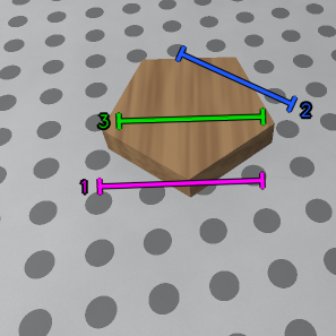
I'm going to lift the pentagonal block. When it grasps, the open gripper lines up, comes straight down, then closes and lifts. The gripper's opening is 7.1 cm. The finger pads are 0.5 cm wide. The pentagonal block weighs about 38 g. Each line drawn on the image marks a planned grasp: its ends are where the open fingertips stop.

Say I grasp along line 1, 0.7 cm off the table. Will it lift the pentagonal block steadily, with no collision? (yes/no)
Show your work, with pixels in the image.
Open fingertips: (99, 186) and (262, 180)
Way in: clear.
The fingers overlap it by 0.8 cm from their tips.
They only catch its edge, so the first finger pushes it aside.
Answer: no
